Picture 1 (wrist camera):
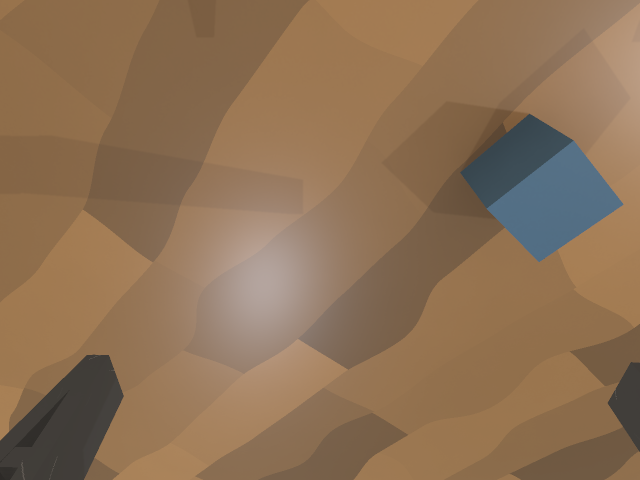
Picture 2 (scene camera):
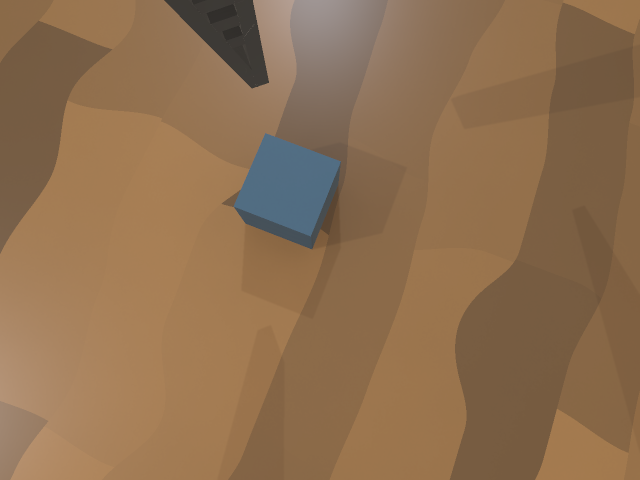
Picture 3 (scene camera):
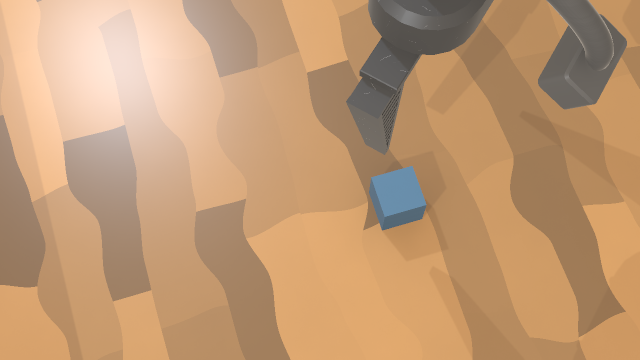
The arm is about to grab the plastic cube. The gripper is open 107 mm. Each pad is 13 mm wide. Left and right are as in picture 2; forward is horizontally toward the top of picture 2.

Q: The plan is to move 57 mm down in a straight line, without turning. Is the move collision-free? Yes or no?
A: No
